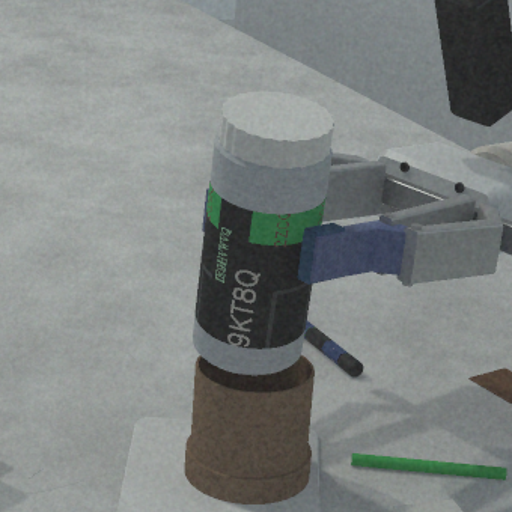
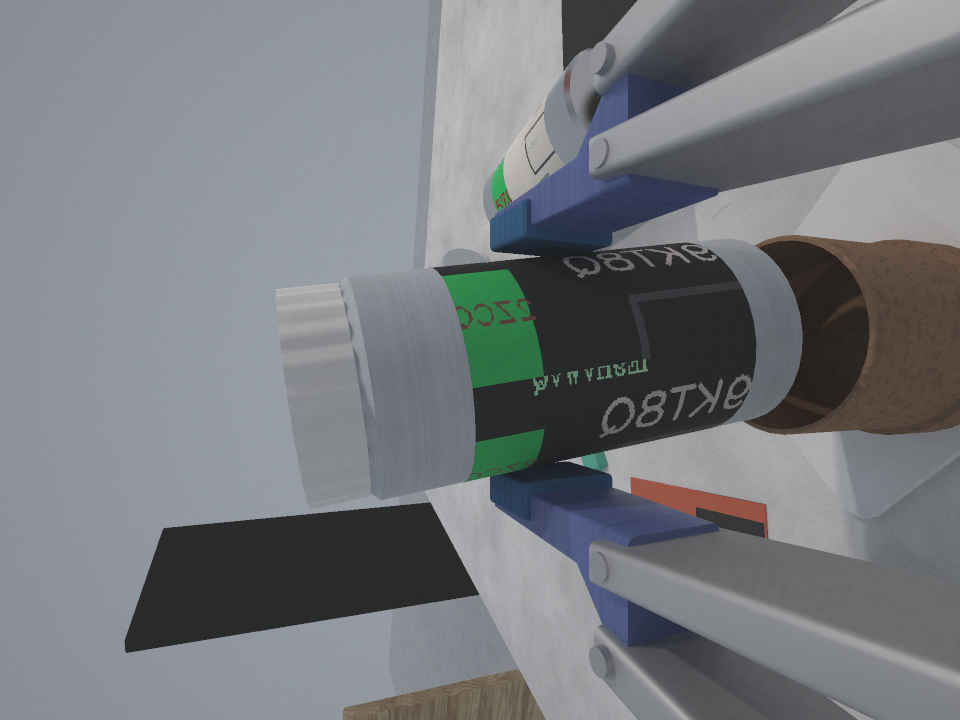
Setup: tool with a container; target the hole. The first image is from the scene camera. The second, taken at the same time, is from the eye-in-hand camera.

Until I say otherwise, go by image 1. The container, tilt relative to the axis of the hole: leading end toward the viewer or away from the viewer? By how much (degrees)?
9° away
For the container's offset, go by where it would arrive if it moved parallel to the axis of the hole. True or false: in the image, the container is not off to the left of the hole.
False
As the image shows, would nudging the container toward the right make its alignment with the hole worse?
No
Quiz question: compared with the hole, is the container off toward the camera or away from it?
Toward it
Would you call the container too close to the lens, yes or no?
Yes
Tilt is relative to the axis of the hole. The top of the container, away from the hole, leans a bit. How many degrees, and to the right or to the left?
3° to the right
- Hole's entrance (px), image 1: x=255, y=366
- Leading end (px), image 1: x=246, y=346
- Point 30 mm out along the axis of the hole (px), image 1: x=260, y=304
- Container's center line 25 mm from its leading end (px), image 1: x=253, y=297
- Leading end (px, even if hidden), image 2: x=730, y=329
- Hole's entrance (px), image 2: x=773, y=335
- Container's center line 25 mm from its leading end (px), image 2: x=650, y=342
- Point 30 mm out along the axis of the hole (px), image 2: x=683, y=333
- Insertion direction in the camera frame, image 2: [0.93, 0.00, 0.36]
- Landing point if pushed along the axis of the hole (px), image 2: x=760, y=330
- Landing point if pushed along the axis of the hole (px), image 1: x=245, y=367
